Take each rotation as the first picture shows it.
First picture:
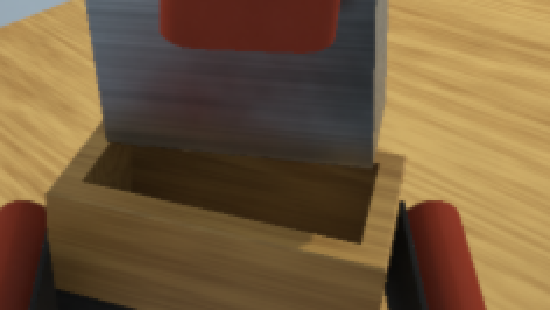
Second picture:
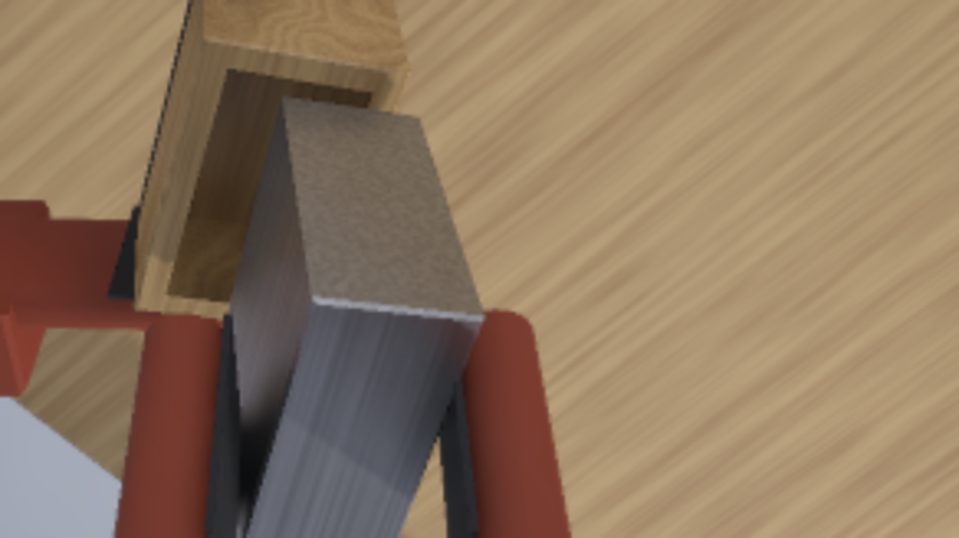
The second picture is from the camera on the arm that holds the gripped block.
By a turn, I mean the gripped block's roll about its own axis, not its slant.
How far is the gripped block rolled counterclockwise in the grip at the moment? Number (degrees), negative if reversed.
-14.2
